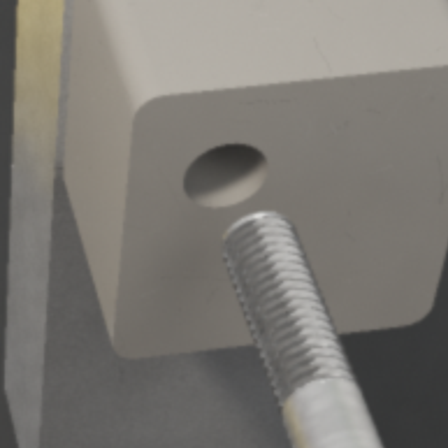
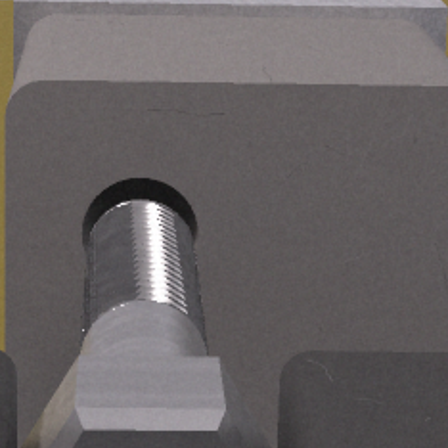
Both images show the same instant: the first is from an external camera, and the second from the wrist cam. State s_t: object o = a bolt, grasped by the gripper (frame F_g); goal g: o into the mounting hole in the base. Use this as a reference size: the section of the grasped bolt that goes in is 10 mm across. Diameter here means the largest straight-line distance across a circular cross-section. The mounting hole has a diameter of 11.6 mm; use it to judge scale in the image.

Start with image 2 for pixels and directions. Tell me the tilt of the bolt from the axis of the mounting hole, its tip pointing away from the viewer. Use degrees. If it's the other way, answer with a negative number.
0.8
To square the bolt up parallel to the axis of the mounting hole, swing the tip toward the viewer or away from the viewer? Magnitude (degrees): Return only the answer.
toward, 0.8 degrees
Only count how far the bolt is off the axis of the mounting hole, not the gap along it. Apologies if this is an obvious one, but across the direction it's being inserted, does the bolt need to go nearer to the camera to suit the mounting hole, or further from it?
further
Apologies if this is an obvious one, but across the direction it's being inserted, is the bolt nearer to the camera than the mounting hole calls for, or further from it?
nearer
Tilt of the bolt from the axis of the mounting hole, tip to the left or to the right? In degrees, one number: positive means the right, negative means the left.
-0.3
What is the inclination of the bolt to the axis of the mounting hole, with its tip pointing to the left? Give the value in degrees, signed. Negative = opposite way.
0.3
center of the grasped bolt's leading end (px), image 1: (257, 238)
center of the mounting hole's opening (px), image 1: (225, 175)
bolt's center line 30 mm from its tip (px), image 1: (325, 414)
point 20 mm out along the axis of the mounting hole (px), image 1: (265, 283)
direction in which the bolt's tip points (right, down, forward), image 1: [-0.17, -0.71, 0.68]
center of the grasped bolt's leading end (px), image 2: (140, 249)
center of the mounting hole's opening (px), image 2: (140, 233)
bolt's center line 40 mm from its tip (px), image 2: (145, 419)
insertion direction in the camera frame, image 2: [-0.01, -0.23, 0.97]
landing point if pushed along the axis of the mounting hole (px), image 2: (140, 203)
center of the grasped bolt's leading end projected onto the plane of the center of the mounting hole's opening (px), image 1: (227, 158)
